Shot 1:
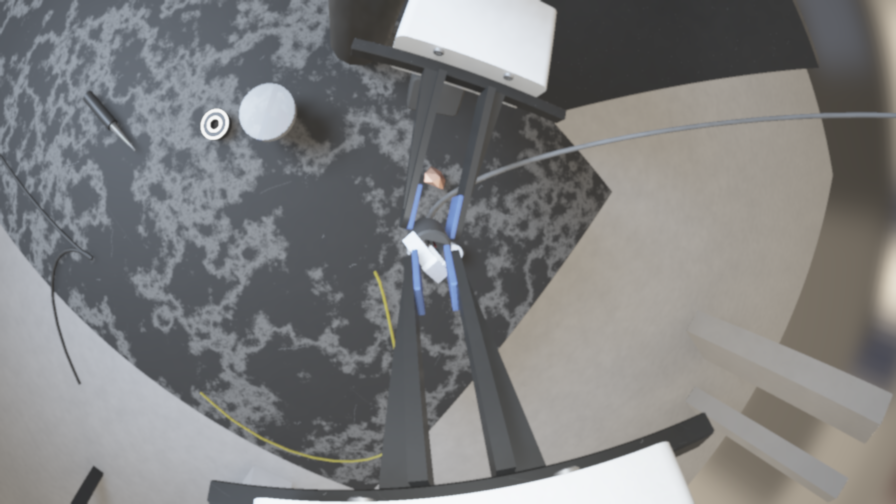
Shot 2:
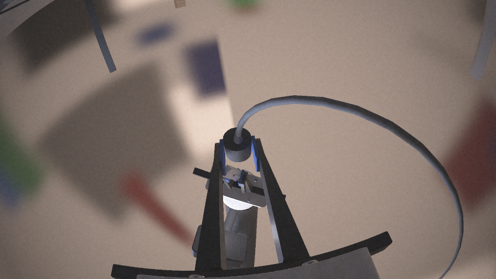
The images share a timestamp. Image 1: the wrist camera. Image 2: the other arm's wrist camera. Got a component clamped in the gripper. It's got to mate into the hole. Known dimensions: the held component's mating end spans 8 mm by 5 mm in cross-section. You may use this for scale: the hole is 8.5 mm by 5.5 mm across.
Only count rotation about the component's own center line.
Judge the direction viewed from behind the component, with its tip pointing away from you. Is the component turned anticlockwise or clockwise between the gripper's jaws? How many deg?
26.3° anticlockwise
